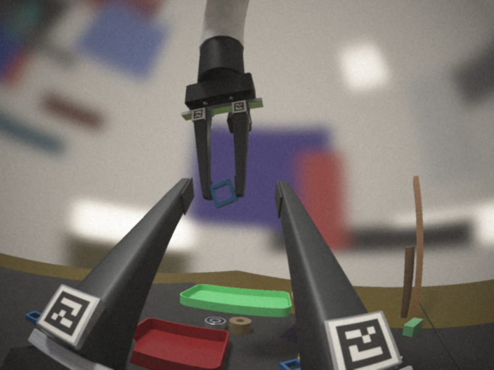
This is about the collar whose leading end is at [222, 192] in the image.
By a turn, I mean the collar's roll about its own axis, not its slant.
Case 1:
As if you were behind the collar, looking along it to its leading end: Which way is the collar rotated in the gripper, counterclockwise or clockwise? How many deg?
clockwise, 17°
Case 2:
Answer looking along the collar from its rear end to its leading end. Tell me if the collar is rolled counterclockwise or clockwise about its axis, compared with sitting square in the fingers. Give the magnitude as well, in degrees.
clockwise, 17°
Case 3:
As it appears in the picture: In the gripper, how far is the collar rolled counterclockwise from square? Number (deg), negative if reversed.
17
